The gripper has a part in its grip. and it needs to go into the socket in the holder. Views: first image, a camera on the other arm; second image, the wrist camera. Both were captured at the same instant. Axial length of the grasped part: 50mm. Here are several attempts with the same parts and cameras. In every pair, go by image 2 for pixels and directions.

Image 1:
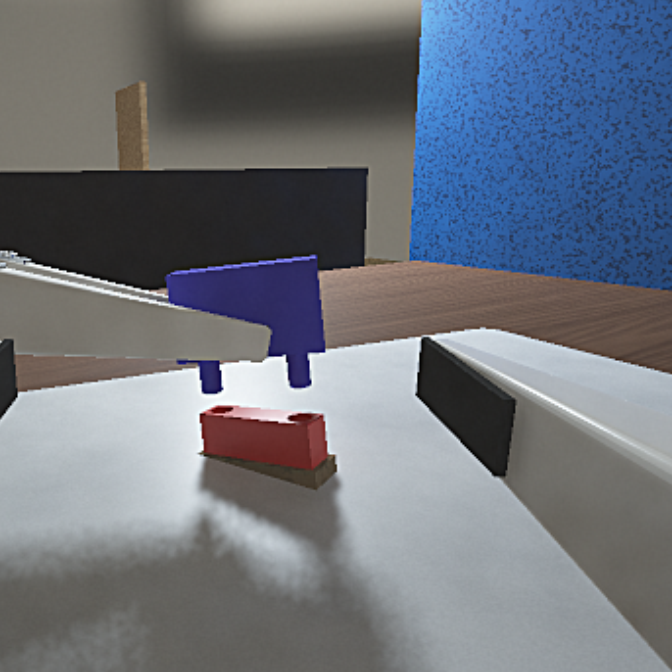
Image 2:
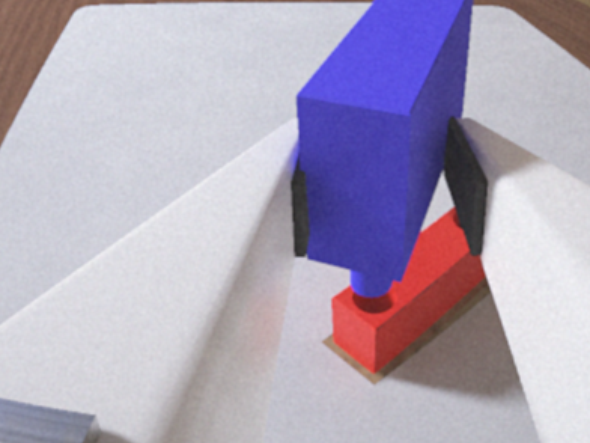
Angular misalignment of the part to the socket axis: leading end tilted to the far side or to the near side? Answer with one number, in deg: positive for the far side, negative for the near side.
0
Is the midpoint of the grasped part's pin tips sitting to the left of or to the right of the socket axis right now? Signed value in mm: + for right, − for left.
-7.7
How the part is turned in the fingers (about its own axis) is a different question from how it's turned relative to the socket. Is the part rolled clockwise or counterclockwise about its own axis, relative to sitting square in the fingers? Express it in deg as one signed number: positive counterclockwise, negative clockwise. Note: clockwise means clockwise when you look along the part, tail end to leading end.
-19
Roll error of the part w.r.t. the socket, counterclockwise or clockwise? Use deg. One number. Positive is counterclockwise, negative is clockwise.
26
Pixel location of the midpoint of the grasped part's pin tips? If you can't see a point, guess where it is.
(395, 228)
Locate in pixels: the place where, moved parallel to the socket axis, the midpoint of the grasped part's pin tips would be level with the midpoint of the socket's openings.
(393, 252)

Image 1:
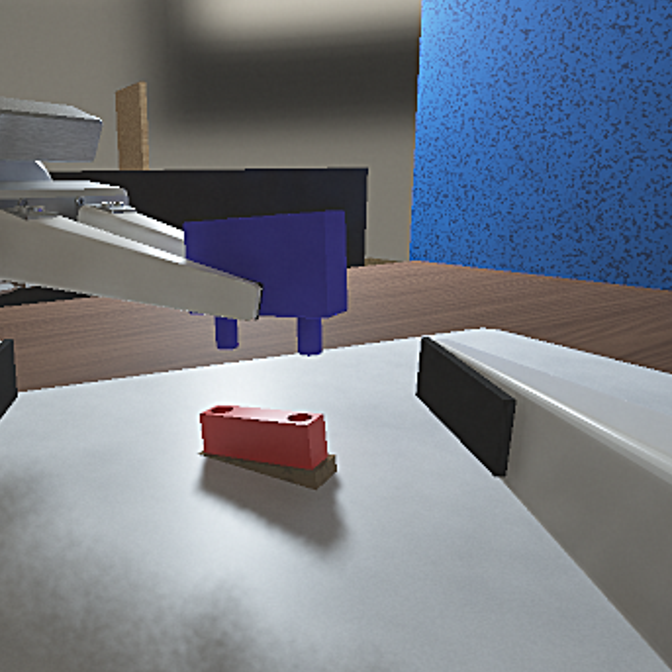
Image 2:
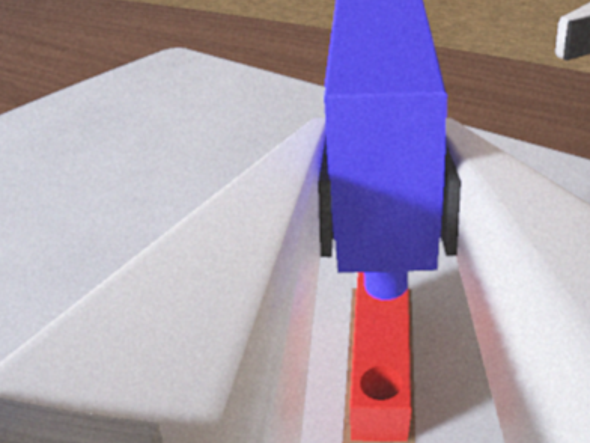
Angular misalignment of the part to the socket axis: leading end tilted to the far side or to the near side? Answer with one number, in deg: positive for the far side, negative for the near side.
-3
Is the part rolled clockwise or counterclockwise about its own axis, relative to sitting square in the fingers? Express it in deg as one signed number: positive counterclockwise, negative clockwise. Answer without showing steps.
-1
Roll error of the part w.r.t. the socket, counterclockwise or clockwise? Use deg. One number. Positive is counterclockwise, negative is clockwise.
2
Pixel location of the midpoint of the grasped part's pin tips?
(384, 230)
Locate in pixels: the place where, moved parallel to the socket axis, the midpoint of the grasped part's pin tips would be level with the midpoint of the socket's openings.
(382, 302)

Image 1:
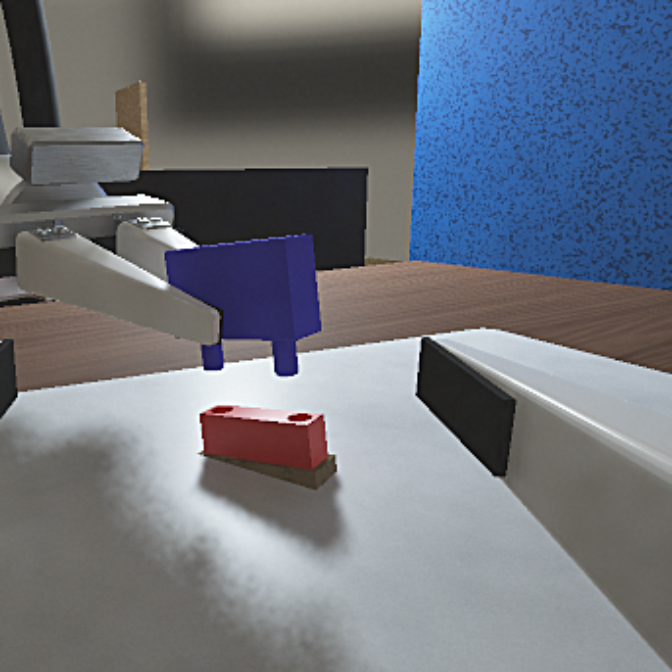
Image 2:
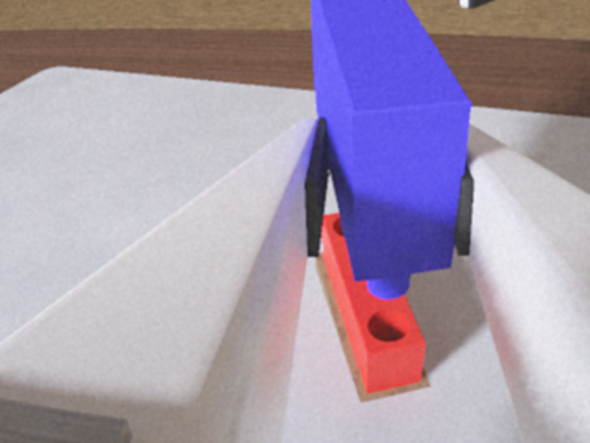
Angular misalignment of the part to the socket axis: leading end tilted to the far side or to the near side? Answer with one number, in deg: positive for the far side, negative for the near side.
1
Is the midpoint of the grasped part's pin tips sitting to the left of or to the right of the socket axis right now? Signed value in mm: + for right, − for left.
0.8
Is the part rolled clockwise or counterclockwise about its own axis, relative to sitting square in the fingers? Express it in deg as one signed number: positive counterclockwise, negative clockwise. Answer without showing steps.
10
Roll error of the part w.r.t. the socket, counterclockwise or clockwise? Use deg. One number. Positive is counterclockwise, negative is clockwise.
-5
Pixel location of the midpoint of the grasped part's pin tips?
(372, 228)
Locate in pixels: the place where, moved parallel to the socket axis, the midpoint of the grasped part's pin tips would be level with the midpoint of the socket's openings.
(371, 278)

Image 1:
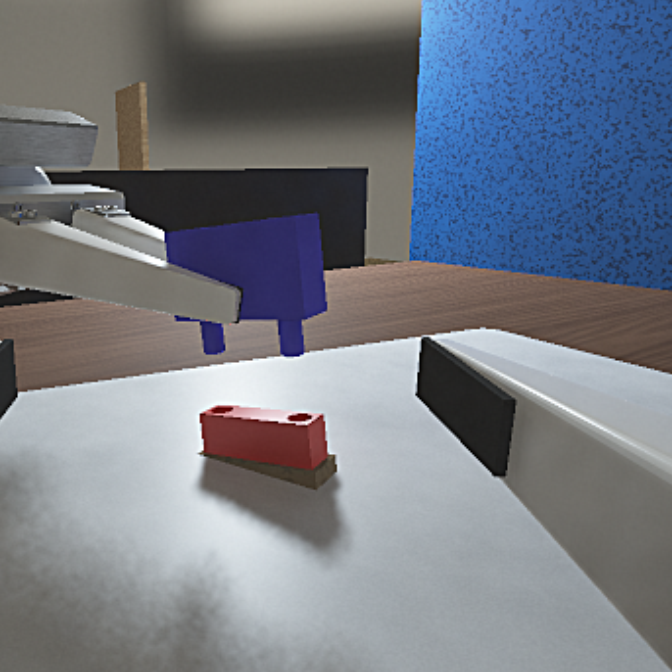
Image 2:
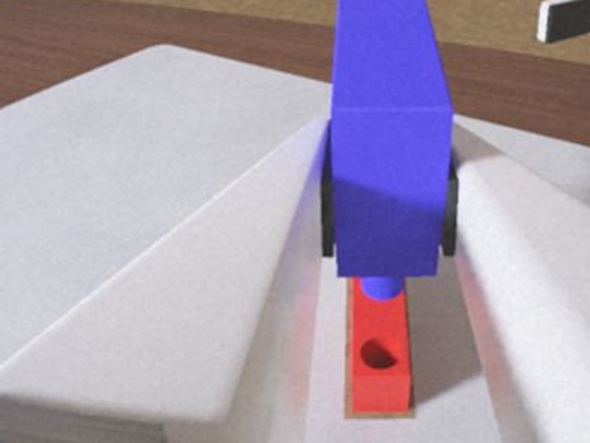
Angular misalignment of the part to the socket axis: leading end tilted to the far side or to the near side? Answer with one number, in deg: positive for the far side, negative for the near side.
0
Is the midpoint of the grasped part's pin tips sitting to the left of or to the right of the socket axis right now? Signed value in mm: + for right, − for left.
0.0
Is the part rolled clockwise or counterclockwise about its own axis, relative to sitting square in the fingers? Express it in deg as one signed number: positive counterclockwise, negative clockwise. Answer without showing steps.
0
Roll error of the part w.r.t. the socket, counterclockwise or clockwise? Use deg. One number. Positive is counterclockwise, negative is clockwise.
0
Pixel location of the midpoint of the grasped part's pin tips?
(380, 228)
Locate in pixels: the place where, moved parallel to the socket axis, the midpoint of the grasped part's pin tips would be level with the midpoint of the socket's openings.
(378, 296)

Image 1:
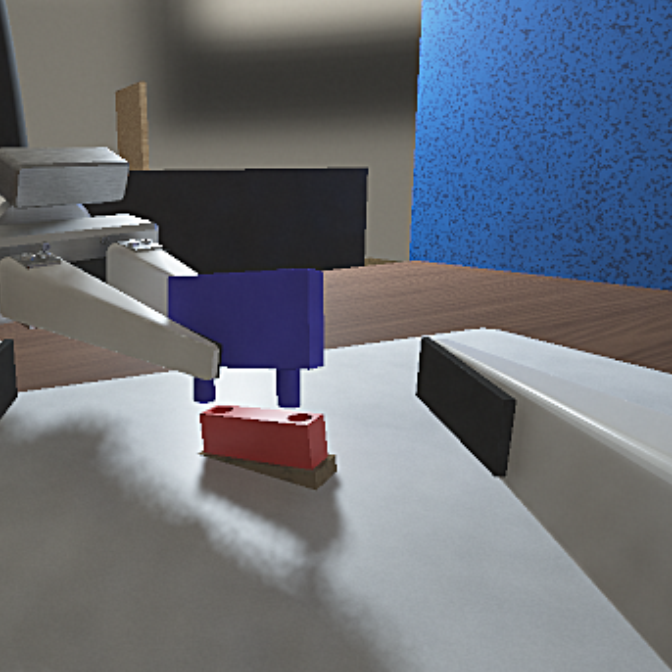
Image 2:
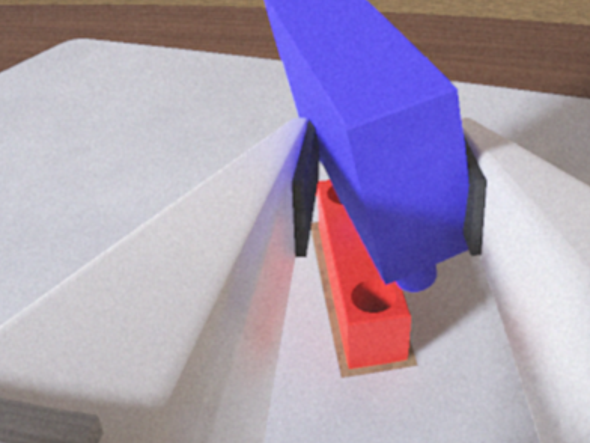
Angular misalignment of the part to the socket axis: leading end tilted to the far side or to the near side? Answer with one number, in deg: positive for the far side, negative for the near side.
3
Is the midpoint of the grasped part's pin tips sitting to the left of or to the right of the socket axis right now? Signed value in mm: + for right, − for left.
6.2
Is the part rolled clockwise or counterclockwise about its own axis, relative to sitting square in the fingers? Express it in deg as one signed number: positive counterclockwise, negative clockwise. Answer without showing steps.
20
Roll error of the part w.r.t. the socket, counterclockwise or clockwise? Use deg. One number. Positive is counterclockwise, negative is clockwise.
9
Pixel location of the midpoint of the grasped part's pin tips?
(385, 225)
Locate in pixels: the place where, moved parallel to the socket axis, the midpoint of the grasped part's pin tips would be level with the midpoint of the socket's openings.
(384, 242)

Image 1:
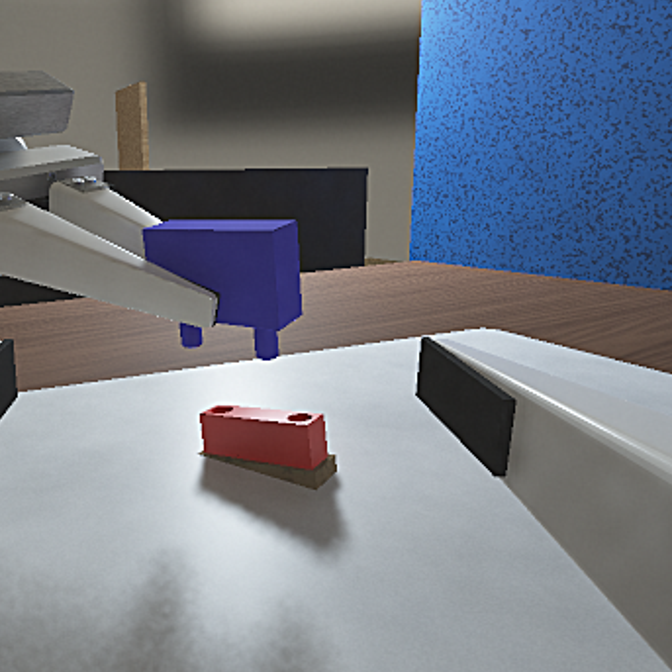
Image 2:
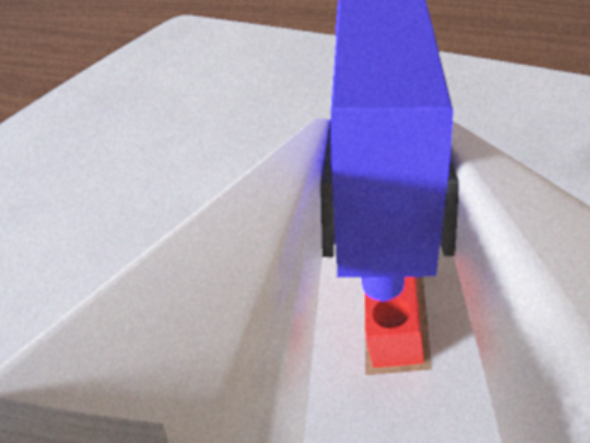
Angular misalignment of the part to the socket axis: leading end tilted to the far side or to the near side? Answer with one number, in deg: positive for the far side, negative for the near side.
-6
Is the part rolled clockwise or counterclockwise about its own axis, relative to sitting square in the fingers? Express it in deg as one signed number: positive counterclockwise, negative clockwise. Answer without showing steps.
0
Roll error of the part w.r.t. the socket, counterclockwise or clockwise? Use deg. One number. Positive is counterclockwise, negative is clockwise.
0
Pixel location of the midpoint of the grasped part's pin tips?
(380, 228)
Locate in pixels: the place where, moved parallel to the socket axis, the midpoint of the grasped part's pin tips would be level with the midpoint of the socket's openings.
(391, 289)
